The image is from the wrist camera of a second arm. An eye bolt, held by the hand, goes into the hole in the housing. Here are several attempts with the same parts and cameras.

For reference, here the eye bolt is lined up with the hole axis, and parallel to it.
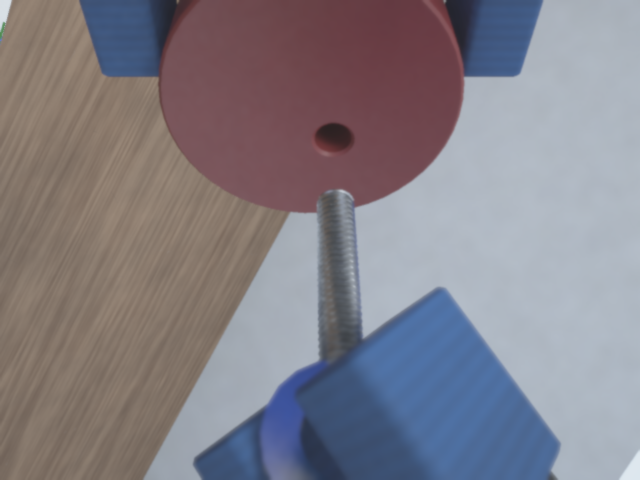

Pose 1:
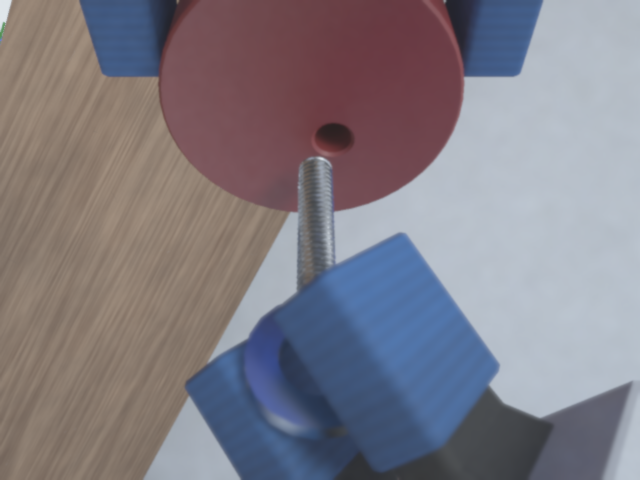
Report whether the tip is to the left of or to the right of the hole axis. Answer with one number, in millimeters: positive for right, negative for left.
-2.7
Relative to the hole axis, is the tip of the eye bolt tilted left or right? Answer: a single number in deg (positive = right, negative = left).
0
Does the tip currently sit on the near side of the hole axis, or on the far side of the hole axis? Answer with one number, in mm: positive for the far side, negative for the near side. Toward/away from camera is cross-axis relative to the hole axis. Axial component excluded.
+2.9
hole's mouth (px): x=333, y=140

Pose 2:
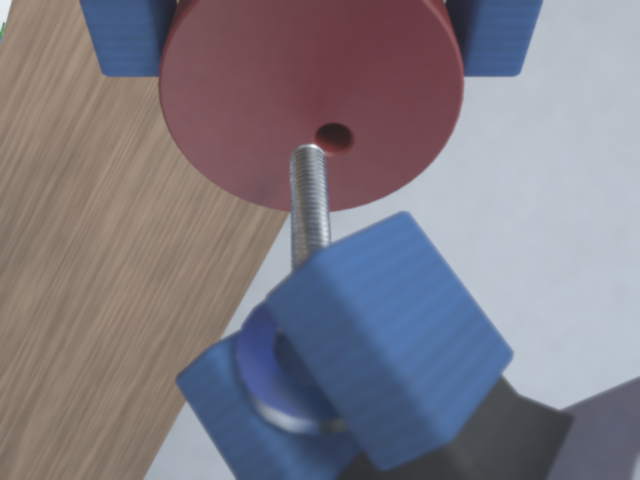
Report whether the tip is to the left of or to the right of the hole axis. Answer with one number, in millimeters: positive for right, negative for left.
-3.7
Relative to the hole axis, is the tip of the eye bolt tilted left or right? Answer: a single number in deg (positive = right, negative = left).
-2
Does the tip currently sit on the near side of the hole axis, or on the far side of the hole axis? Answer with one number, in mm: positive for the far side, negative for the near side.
-0.7
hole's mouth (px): x=333, y=140

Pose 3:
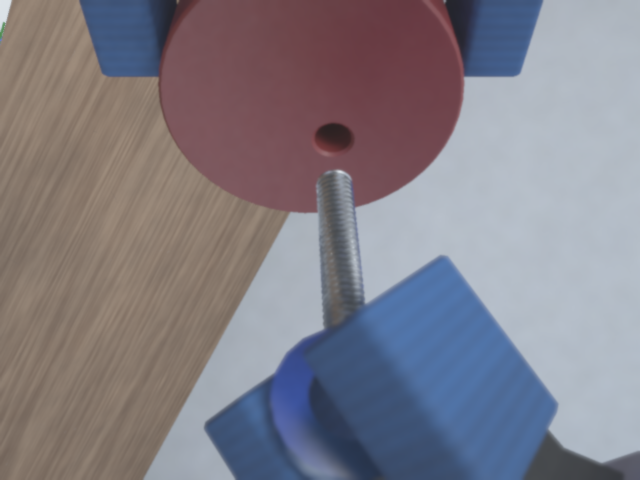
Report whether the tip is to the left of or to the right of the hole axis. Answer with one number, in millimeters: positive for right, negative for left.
-0.1
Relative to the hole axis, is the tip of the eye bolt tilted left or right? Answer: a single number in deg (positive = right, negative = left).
-2
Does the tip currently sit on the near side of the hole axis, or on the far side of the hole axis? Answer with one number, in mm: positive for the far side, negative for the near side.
0.0
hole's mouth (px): x=333, y=140

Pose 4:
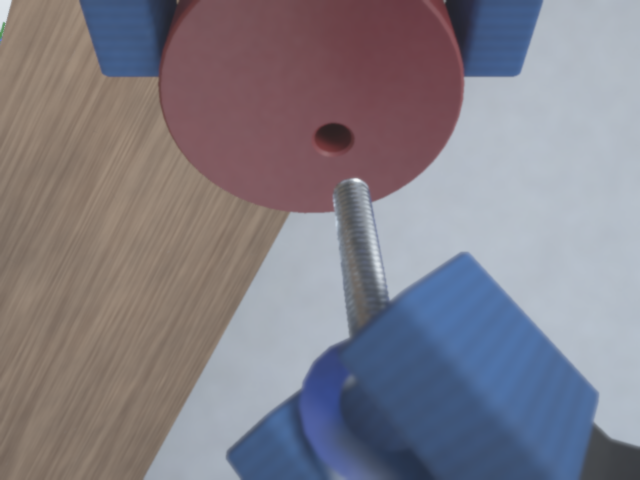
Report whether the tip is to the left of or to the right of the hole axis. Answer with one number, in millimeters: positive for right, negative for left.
+2.1
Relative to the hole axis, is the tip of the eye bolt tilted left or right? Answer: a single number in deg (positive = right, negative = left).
-3
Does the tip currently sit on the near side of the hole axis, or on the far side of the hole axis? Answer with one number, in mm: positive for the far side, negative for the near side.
-0.1
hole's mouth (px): x=333, y=140

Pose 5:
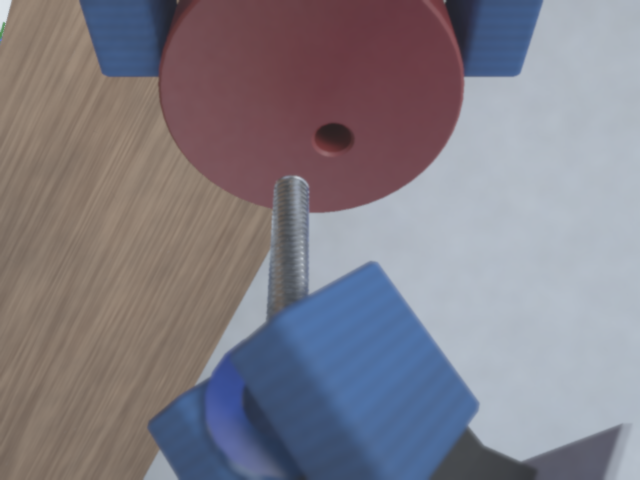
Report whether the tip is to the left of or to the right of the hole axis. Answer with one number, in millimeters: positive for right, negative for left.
-6.0
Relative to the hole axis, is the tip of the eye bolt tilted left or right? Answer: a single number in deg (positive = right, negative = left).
0
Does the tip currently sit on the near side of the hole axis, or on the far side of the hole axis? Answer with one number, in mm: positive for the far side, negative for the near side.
+1.9
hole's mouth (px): x=333, y=140

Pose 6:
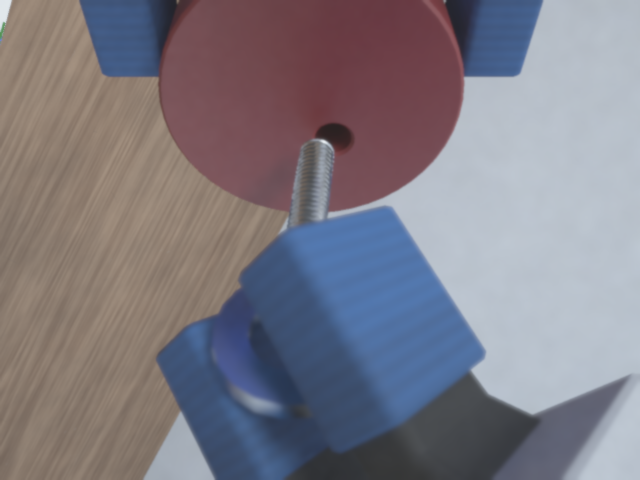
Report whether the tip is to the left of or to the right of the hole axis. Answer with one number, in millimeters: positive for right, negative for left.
-2.3
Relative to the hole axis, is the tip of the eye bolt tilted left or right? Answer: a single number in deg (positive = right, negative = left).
+5
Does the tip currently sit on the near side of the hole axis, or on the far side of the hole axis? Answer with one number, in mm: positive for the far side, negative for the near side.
-0.5
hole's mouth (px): x=333, y=140

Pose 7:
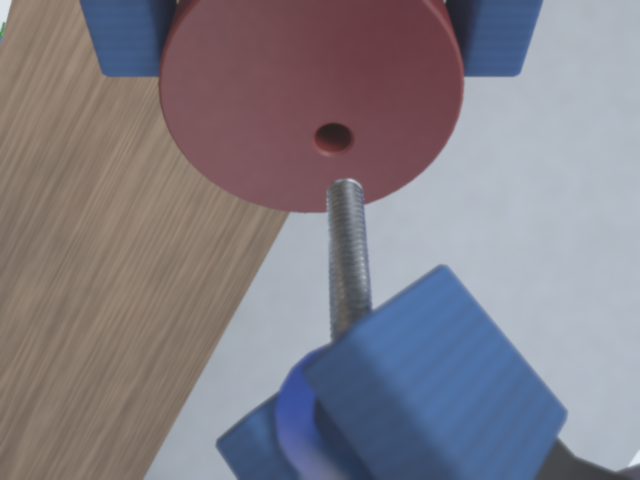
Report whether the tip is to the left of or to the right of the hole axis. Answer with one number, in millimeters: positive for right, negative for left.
+1.3
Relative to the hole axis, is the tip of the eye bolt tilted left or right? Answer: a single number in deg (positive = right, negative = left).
0
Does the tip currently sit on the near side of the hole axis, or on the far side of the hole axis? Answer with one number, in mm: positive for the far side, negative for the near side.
+0.6
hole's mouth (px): x=333, y=140
